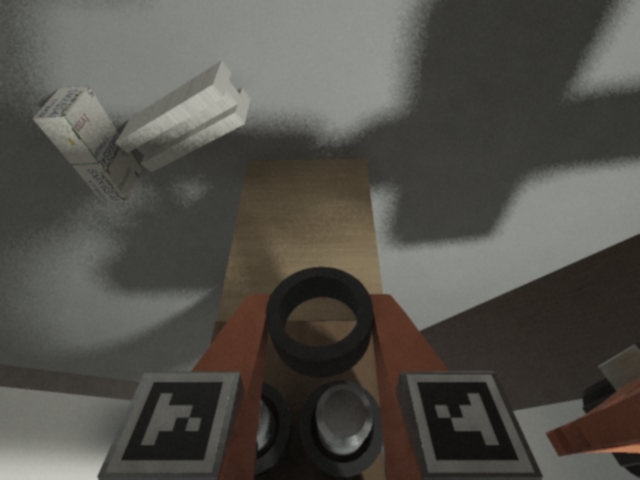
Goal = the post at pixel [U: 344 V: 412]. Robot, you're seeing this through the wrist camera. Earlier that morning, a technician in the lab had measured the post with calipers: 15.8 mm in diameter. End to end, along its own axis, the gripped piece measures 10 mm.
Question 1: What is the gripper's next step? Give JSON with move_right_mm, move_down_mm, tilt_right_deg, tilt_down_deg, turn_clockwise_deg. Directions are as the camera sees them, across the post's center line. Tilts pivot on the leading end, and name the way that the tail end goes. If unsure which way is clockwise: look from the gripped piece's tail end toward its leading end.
{"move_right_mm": 6.1, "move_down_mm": 19.2, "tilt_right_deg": 3, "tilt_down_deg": 7, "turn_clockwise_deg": 0}
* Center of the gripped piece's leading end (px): [321, 328]
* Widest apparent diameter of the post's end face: 48 px
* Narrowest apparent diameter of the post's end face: 43 px
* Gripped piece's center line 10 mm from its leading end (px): [319, 309]
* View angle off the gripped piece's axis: 29°
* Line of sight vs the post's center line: 10°
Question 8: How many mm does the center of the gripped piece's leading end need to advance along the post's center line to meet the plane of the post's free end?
Can't tell exactly when looking along the axis: about 7 to 18 mm. A look from the side would settle it.
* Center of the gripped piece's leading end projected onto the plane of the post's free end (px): [322, 344]
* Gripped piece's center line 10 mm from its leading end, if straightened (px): [320, 313]
